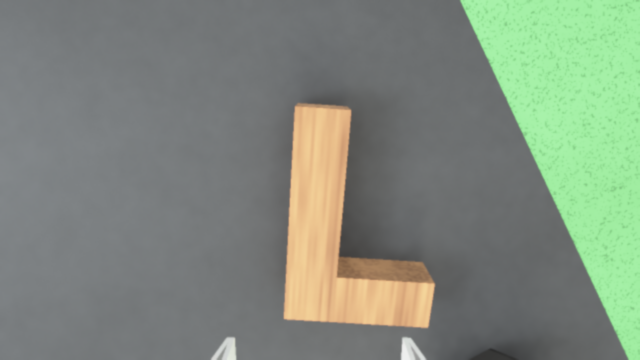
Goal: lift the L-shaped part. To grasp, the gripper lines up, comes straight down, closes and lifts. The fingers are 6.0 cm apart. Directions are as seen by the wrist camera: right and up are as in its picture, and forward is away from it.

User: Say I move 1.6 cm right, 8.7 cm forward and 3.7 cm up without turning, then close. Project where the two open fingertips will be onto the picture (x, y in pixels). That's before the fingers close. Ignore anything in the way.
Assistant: [295, 223] and [399, 224]

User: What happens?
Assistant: A finger hits the L-shaped part on the way in.

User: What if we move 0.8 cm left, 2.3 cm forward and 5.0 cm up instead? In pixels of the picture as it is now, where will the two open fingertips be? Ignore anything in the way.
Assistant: [228, 209] and [371, 210]
